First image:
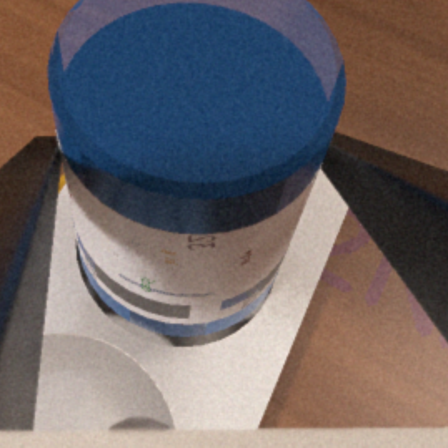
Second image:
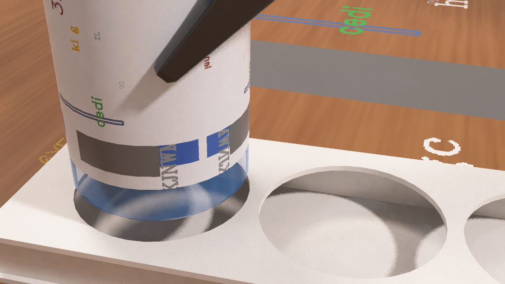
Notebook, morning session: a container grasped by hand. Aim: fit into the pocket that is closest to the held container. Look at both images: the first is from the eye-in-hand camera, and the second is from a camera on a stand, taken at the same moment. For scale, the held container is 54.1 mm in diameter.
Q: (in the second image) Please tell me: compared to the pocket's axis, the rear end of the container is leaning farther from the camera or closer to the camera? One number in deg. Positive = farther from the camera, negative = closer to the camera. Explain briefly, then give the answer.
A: If it were straight, the container would be seen about 58° from end-on
It's seen about 55° from end-on
Its rear end leans 58 - 55 = 3° closer to the camera, so its bottom points farther from the camera
Answer: -3
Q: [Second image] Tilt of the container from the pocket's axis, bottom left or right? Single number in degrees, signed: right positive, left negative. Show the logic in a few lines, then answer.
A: Bottom at (162, 170)
50 mm back along its center line: (151, 18)
If it were straight, that would be at (150, 16)
The difference has a component of 0.7 px right
At about 3.7 px/mm, that's 0.7 / 3.7 = 0.2 mm
Its rear end leans asin(0.2 / 50) = 0° that way
Answer: 0
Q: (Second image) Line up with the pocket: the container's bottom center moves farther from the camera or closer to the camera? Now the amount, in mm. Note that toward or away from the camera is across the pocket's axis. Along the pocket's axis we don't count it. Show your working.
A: The second image: bottom at (162, 170), pocket at (162, 186)
The first image: bottom at (178, 235), pocket at (175, 243)
Let g be the gap along the axis, d the offset away from the second image's camera, and s the offset to the right in the second image
s ≈ 0.3 mm
In the second image it looks 5.2 mm out along the axis: 0.83 g + 0.55 d = 5.2
In the first image it looks 0.2 mm across the axis (right is positive): 0.99 d + 0.13 s = 0.2
Solving: g = 6.2 mm, d = 0.2 mm
Answer: closer, 0.2 mm
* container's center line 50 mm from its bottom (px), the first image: (186, 144)
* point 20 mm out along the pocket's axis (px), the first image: (181, 213)
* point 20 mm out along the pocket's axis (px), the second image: (158, 131)
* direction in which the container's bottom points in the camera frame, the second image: [-0.01, 0.85, 0.53]
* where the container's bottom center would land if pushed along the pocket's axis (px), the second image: (163, 186)
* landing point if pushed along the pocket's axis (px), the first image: (176, 244)
